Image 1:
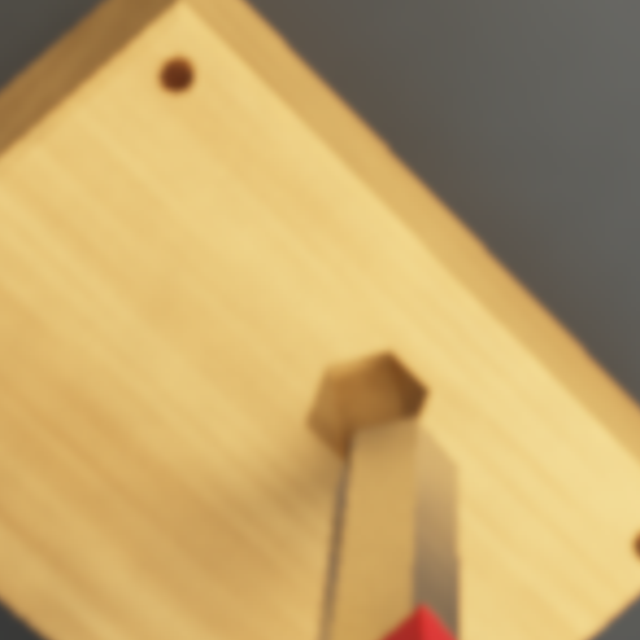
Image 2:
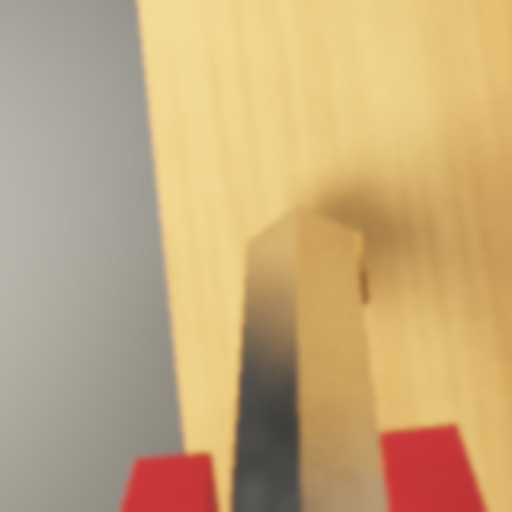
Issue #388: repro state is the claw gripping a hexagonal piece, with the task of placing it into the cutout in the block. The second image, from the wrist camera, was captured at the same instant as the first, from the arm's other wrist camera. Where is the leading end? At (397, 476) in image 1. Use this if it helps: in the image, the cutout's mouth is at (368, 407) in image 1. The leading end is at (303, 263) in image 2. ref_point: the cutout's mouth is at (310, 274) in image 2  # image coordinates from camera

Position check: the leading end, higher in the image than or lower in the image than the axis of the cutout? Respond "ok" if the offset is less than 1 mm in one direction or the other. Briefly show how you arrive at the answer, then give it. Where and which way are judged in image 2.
Leading end at (303, 263), cutout at (310, 274)
Gap along the axis ≈ 9.0 mm
Pushed straight in, it lands at (305, 246)
Its miss has a component of 27.4 px up in the image
Scale that way ≈ 8.92 px/mm
Offset = 27.4 / 8.92 = 3.1 mm
Answer: higher
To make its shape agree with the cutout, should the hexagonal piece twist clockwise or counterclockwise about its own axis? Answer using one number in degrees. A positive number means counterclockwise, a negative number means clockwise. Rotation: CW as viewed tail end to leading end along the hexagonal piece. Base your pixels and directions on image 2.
0
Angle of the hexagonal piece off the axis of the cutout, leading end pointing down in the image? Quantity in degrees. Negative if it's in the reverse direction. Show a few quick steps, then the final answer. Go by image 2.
Leading end at (303, 263)
30 mm back along its center line: (309, 429)
If it were straight, that would be at (293, 341)
The difference has a component of 91.8 px down in the image
At about 12.43 px/mm, that's 91.8 / 12.43 = 7.4 mm
Its tail end leans asin(7.4 / 30) = 14° that way, so its leading end points up in the image
Answer: -14
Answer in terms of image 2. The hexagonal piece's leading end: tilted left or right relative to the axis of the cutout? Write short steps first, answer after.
Leading end at (303, 263)
30 mm back along its center line: (309, 429)
If it were straight, that would be at (293, 341)
The difference has a component of 14.6 px right
At about 11.45 px/mm, that's 14.6 / 11.45 = 1.3 mm
Its tail end leans asin(1.3 / 30) = 2° that way, so its leading end points left
Answer: left
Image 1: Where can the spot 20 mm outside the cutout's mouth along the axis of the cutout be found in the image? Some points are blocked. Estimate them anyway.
(392, 530)
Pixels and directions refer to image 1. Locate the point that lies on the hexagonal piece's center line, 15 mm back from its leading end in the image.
(392, 552)
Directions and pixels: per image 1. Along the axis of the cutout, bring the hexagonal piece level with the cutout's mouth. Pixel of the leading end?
(386, 423)
